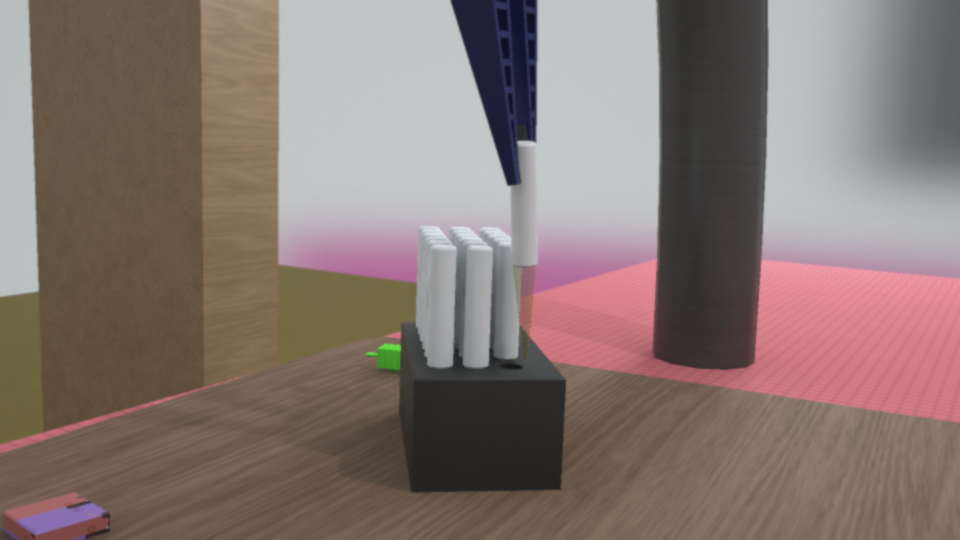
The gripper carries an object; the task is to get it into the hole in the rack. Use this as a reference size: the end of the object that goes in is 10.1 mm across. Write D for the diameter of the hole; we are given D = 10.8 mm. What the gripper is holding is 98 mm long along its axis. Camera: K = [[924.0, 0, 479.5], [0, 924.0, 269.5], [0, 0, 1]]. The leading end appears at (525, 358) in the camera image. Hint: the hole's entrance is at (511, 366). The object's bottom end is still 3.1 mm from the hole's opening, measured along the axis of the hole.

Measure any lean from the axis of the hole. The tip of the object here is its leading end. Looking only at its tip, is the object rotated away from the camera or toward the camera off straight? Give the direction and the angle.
Away from the camera, 7°

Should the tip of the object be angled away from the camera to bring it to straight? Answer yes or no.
no

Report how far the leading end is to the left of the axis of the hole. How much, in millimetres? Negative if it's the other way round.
-6.2

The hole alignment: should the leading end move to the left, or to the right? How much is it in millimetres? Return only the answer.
left, 6.2 mm

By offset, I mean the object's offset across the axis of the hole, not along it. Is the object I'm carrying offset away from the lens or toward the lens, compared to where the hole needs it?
It's offset away from the lens.

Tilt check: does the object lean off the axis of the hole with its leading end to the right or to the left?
right

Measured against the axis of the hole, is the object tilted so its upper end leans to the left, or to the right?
left
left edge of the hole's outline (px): (499, 366)
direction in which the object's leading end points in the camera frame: [0.02, 0.97, 0.26]
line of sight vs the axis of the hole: 76 deg
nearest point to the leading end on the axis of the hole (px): (511, 359)
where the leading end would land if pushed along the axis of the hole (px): (525, 365)
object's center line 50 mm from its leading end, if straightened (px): (530, 248)
